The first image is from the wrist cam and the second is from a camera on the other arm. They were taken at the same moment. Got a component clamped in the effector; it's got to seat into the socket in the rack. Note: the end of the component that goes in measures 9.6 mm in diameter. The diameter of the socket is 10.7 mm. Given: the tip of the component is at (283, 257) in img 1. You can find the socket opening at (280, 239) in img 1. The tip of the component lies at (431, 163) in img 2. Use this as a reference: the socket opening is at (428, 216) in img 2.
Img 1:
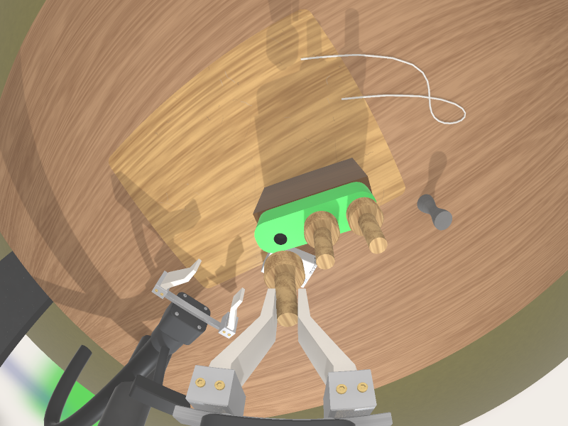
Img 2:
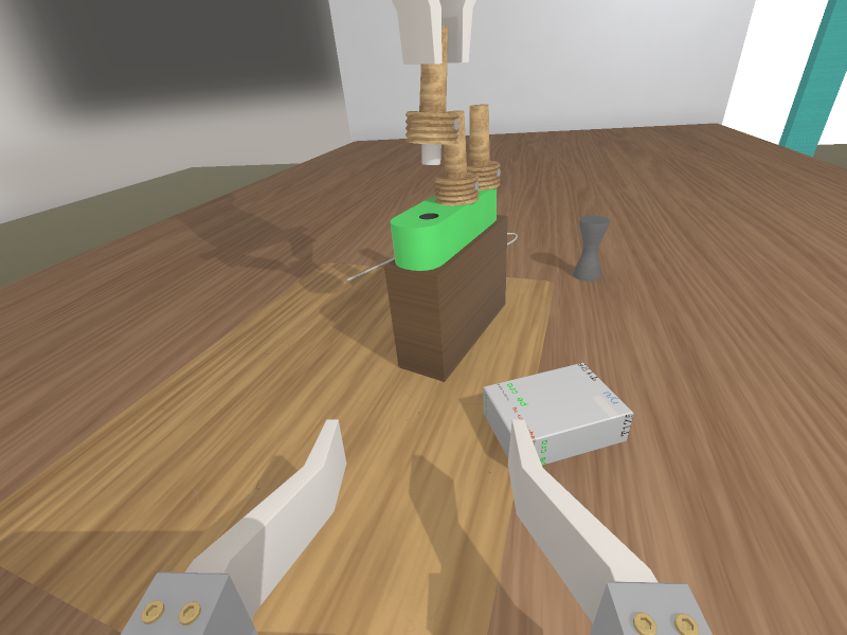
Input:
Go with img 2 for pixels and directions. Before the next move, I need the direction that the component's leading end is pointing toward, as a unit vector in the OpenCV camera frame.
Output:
[-0.03, 0.89, 0.46]
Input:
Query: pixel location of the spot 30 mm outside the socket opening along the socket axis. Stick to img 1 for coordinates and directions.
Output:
(276, 260)
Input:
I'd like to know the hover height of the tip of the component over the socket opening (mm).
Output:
26
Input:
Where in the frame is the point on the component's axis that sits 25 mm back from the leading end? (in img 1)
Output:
(284, 280)
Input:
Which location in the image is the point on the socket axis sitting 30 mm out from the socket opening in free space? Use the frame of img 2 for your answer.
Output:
(424, 157)
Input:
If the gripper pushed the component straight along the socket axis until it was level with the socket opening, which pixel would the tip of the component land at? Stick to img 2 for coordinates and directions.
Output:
(434, 214)
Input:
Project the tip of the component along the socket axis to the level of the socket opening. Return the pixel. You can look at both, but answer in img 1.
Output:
(285, 239)
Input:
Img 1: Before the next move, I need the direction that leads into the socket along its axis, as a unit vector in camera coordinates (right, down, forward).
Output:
[0.06, -0.44, 0.90]
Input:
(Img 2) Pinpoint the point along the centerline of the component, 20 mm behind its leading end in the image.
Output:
(432, 120)
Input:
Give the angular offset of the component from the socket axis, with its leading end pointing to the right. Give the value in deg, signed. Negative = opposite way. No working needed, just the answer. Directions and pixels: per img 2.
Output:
-6
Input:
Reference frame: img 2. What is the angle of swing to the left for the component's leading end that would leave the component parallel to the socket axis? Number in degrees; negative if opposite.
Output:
-6
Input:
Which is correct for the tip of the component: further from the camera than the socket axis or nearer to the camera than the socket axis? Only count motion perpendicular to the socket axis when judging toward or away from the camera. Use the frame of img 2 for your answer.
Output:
further
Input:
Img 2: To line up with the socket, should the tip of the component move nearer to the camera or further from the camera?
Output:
nearer
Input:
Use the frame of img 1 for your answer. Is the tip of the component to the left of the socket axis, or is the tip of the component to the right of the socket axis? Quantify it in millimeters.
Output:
4 mm right
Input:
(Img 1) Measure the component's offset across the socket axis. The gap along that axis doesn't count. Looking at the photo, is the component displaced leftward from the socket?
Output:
No
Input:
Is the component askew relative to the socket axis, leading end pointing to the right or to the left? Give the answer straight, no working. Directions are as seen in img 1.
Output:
left
